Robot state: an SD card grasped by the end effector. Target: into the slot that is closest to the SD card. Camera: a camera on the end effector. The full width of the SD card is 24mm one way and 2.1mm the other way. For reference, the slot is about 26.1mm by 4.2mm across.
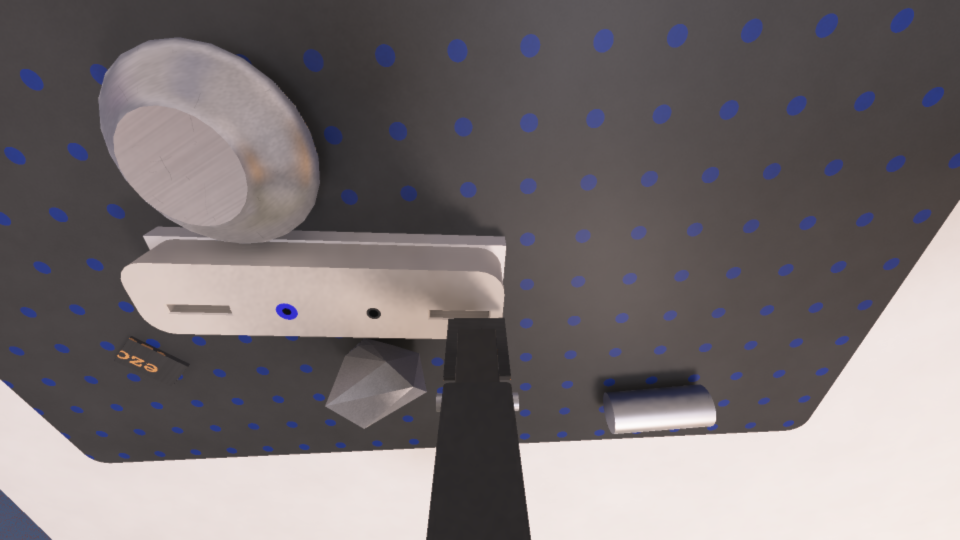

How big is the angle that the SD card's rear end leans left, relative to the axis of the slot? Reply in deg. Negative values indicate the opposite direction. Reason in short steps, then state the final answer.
Leading end at [476, 319]
10 mm back along its center line: [476, 335]
If it were straight, that would be at [476, 335]
The difference has a component of 0.0 px left
At about 2.47 px/mm, that's 0.0 / 2.47 = 0.0 mm
Its rear end leans asin(0.0 / 10) = 0° that way
Answer: 0
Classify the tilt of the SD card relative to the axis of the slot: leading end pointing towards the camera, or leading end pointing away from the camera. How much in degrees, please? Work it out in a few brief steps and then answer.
If it were straight, the SD card would be seen about 40° from end-on
It's seen about 40° from end-on
Its rear end leans 40 - 40 = 0°
Answer: 0 degrees
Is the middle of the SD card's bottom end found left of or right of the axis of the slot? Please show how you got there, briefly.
Leading end at [476, 319], slot at [459, 315]
Gap along the axis ≈ 4.2 mm
Pushed straight in, it lands at [476, 313]
Its miss has a component of 17.2 px right
Scale that way ≈ 2.28 px/mm
Offset = 17.2 / 2.28 = 7.5 mm
Answer: right
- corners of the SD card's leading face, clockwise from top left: [448, 318], [504, 317], [504, 321], [448, 321]
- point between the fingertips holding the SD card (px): [477, 351]
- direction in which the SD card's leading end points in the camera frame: [-0.02, -0.54, 0.84]
